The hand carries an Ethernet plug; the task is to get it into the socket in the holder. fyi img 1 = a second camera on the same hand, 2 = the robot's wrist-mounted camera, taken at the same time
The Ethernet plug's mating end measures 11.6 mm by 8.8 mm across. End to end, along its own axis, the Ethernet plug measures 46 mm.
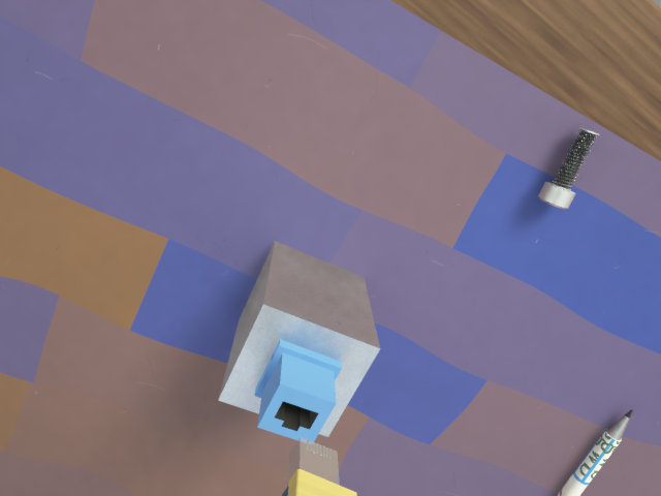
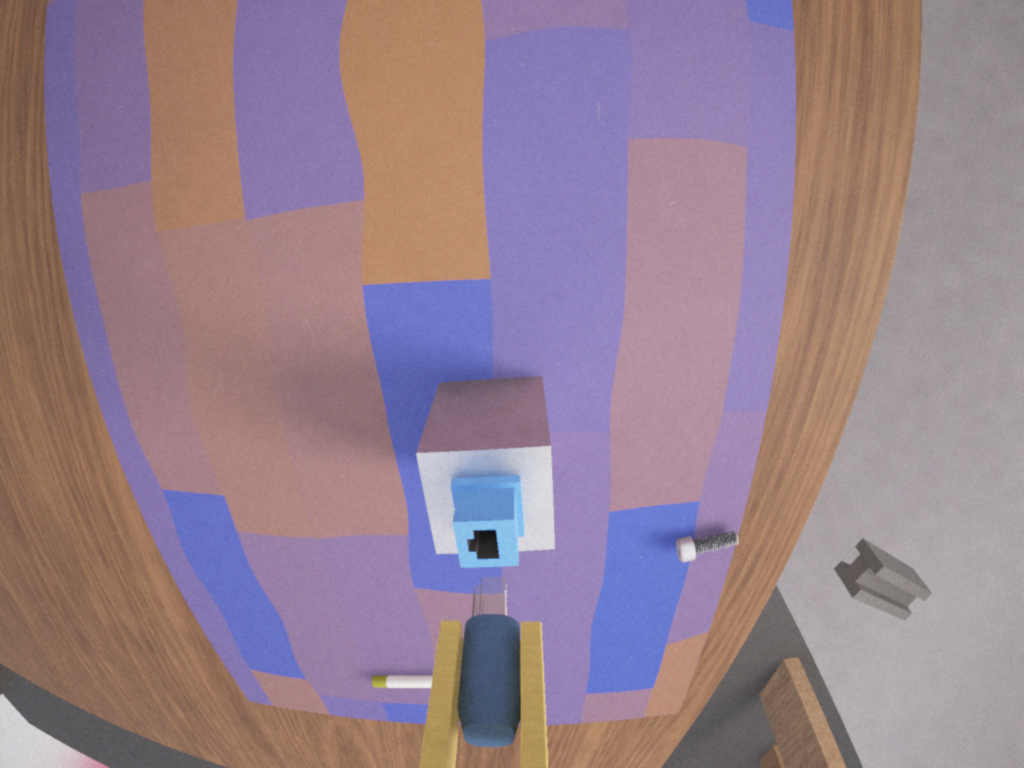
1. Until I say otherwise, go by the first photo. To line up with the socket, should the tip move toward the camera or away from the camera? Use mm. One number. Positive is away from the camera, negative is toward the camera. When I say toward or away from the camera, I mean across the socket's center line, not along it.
0.5
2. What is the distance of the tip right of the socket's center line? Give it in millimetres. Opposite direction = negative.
5.1
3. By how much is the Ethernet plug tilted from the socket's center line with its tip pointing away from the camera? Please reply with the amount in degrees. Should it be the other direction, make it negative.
0
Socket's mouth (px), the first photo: (296, 415)
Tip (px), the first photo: (313, 451)
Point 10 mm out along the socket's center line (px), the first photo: (295, 439)
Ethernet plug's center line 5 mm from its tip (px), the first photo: (313, 465)
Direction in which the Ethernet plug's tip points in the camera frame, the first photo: [-0.04, -0.39, 0.92]
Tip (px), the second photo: (494, 590)
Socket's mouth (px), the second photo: (486, 544)
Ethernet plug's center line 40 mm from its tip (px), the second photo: (489, 713)
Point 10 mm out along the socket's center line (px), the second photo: (484, 568)
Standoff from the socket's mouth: 14.9 mm
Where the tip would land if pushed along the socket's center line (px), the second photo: (496, 555)
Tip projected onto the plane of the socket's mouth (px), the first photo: (313, 414)
